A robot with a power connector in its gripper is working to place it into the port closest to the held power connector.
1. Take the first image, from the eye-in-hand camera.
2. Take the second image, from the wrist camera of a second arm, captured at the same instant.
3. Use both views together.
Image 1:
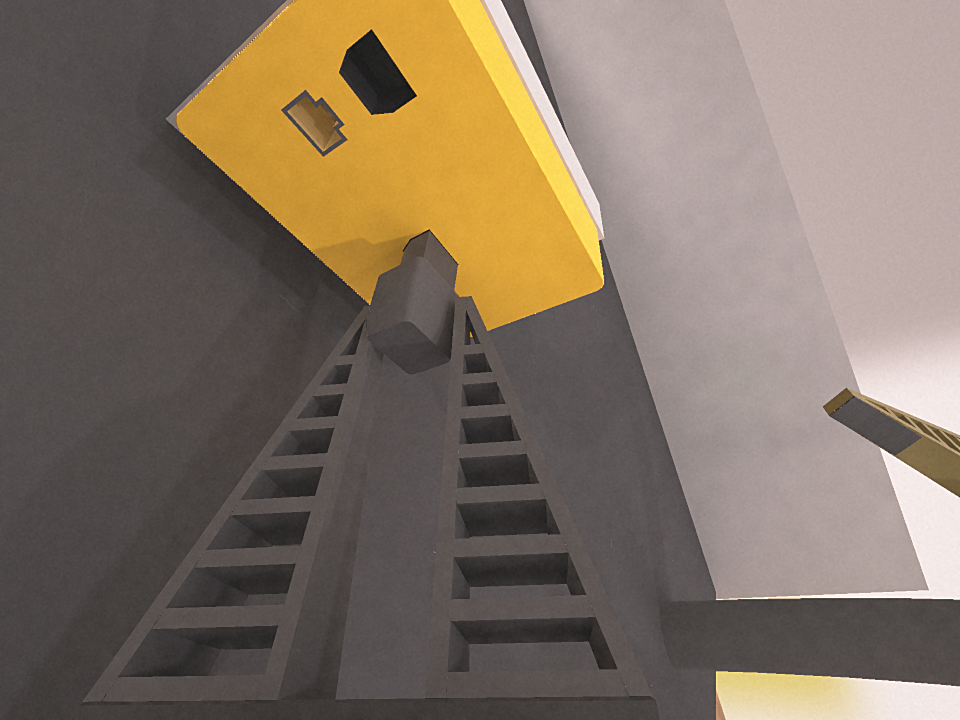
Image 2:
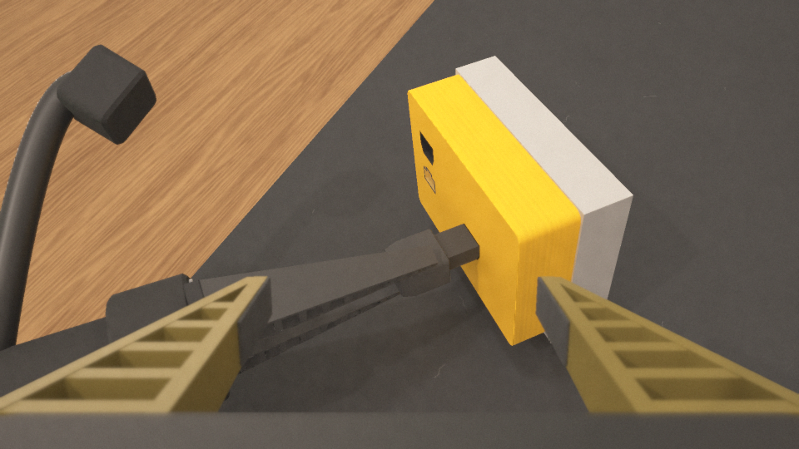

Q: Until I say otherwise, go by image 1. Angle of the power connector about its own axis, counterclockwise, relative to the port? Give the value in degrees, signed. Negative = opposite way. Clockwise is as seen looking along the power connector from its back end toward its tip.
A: 0
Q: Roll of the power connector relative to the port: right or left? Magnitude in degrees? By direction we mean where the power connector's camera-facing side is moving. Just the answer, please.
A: 0°
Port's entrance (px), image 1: (428, 255)
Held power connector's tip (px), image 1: (429, 255)
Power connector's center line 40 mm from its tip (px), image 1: (409, 349)
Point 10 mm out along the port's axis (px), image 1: (424, 275)
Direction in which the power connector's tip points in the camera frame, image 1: [0.07, -0.79, 0.61]
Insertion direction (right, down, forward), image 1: [0.07, -0.79, 0.61]
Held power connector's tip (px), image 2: (471, 243)
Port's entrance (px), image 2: (471, 243)
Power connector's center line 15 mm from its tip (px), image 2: (442, 254)
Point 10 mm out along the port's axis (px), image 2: (452, 250)
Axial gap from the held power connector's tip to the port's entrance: 0.2 mm
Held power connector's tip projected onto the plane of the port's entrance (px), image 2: (471, 242)
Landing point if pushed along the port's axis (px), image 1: (429, 255)
